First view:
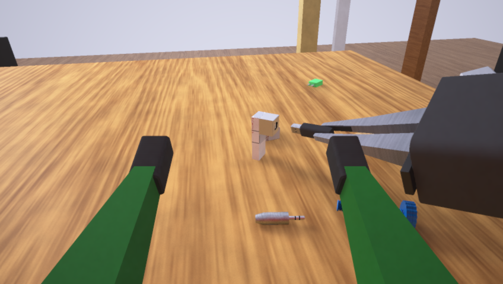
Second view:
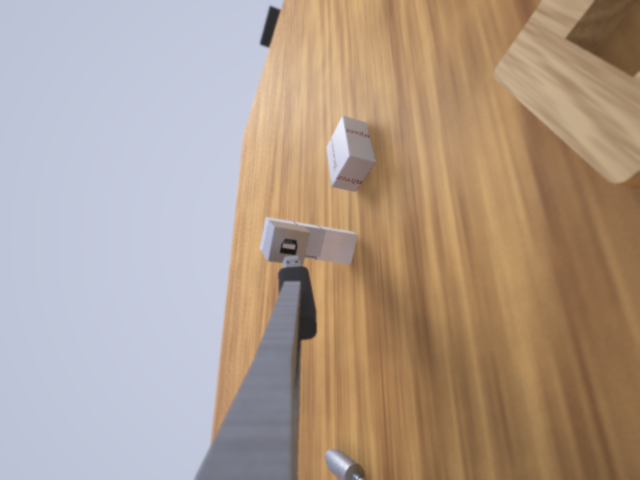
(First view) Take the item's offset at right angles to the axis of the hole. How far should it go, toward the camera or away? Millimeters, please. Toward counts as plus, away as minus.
-3.5 mm

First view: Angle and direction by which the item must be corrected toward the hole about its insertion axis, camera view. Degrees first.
16° clockwise

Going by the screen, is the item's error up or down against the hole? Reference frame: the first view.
The error is up on the screen.

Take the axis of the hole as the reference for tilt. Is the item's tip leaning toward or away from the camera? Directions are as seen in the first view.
It's leaning away from the camera.

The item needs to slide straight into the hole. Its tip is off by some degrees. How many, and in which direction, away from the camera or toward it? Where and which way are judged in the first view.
15 degrees, away from the camera.
